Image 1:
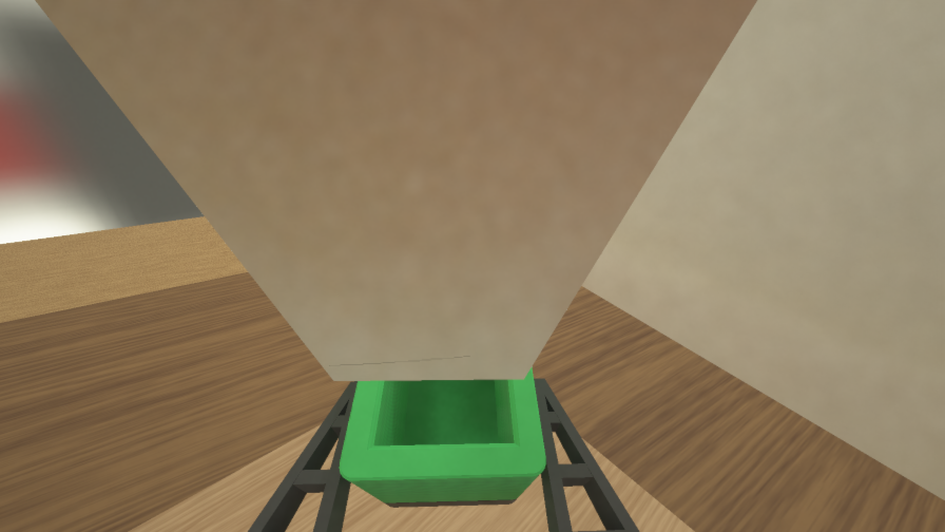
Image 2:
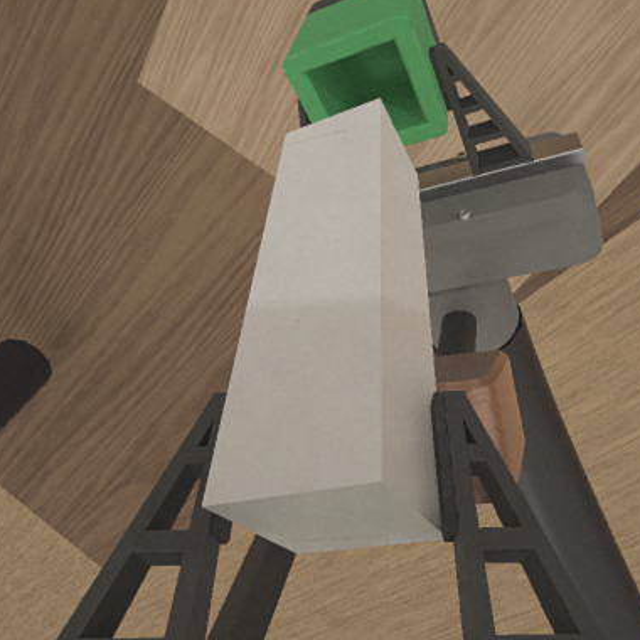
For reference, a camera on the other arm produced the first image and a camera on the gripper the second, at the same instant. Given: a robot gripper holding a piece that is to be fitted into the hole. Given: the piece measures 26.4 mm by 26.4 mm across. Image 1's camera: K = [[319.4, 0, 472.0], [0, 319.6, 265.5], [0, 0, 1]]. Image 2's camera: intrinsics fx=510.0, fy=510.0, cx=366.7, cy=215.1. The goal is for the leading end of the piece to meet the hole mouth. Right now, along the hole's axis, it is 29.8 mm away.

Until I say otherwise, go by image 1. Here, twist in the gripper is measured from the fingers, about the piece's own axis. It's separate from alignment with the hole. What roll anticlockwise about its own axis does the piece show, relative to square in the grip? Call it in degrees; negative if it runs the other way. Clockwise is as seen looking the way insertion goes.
+24

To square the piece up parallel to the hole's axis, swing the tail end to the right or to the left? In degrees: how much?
3° left

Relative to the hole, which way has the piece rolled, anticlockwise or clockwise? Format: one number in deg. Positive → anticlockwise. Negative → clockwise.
+1

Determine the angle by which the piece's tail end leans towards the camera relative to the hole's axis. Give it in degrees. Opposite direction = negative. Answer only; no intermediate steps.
+5

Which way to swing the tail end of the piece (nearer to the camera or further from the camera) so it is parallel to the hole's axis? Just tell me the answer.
Further
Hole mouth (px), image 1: (446, 374)
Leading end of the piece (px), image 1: (434, 299)
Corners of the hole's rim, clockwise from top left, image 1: (393, 321), (502, 320), (514, 441), (372, 444)
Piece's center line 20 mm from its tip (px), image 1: (432, 207)
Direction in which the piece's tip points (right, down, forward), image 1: [-0.08, 0.61, 0.79]
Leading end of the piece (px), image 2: (353, 155)
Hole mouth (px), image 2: (367, 99)
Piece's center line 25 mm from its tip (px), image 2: (350, 221)
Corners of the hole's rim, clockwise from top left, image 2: (304, 73), (394, 40), (426, 124), (344, 149)
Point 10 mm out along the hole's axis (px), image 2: (363, 116)
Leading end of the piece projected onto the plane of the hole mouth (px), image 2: (365, 100)
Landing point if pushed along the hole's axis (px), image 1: (443, 374)
